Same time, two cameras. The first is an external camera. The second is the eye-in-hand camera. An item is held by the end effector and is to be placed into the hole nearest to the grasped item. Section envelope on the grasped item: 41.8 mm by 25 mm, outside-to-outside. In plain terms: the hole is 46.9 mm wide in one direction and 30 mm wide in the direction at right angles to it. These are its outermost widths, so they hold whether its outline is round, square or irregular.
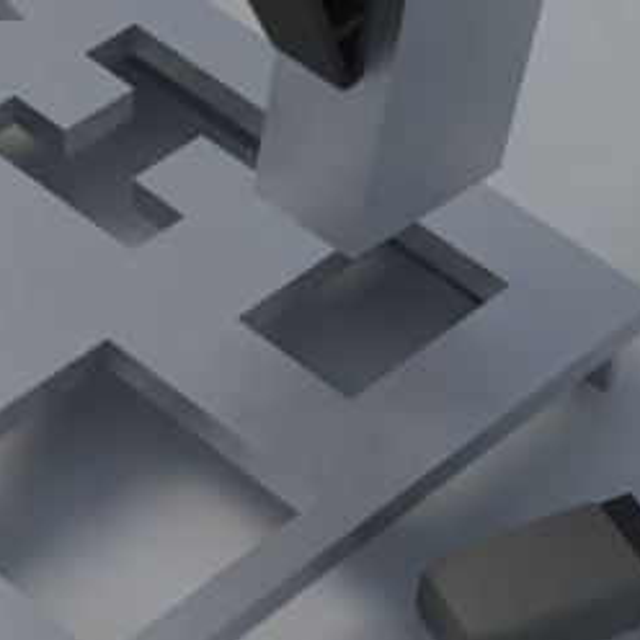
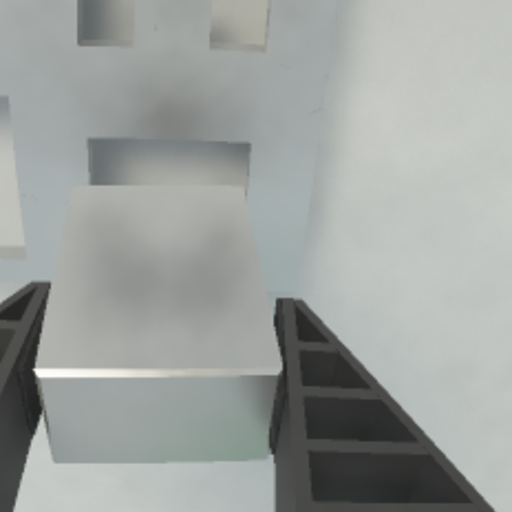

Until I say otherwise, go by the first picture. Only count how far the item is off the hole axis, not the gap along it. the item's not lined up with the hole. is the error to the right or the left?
to the left
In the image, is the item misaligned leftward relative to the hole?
Yes
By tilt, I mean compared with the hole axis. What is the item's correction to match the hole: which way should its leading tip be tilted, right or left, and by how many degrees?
Right, 2 degrees
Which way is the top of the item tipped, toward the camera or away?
away
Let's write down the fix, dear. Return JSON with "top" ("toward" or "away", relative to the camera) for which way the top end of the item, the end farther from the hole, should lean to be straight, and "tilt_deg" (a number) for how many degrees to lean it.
{"top": "toward", "tilt_deg": 3}
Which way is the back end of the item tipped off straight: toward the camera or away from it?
The back end is tipped away from the camera.
